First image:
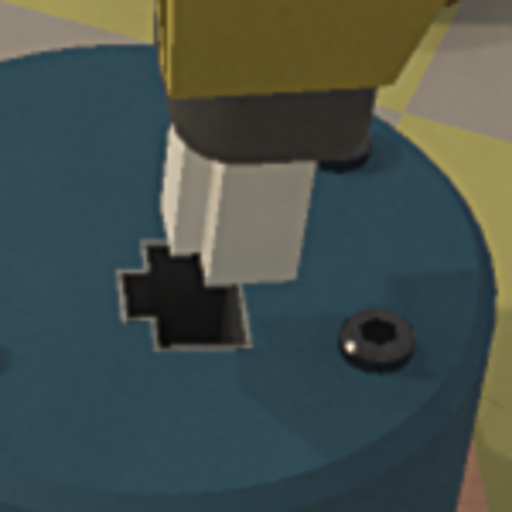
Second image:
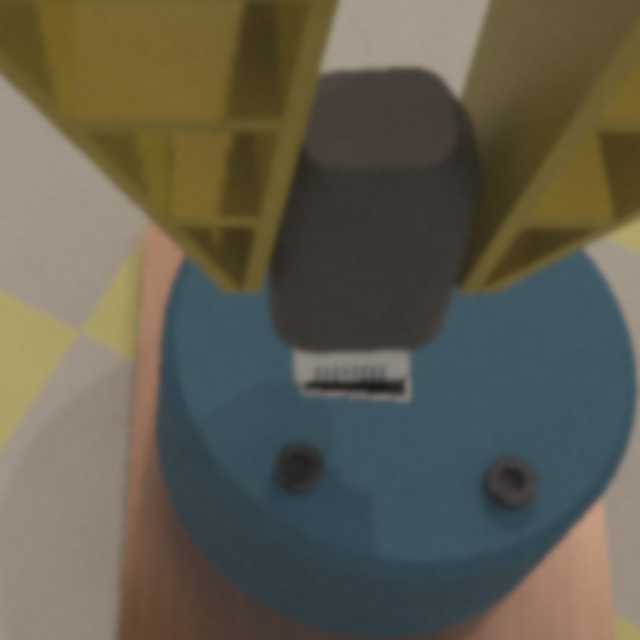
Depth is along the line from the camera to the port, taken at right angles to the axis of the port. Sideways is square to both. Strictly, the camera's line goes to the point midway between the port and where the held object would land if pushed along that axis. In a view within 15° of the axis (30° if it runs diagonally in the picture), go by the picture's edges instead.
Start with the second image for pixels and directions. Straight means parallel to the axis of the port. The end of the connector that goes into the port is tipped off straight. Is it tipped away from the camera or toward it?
away

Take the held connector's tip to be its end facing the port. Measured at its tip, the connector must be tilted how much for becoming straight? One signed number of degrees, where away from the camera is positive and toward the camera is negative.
-2°

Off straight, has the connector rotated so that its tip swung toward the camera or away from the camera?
Away from the camera

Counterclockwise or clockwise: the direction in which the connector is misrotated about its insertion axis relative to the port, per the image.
counterclockwise

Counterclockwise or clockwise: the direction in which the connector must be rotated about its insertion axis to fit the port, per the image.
clockwise

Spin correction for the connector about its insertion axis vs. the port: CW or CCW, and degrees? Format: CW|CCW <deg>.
CW 4

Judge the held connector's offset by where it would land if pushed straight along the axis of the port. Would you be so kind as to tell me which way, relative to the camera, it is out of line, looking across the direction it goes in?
Toward the camera

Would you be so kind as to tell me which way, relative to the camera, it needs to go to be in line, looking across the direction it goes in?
Away from the camera

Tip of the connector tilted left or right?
Right

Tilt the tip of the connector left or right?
Left

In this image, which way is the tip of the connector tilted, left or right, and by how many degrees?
Right, 5 degrees

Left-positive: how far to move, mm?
-1.4 mm

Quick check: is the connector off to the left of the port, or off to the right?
It's off to the left.

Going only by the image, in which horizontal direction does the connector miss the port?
Leftward
